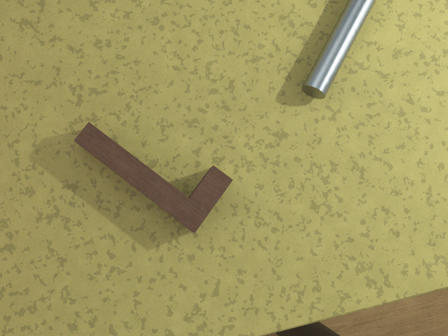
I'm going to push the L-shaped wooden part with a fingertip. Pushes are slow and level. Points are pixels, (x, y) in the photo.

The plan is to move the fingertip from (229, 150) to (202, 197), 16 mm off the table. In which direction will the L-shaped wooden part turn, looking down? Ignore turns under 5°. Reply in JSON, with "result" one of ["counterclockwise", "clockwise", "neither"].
{"result": "clockwise"}

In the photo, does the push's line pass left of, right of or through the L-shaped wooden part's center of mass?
Right of it

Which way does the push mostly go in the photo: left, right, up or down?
down
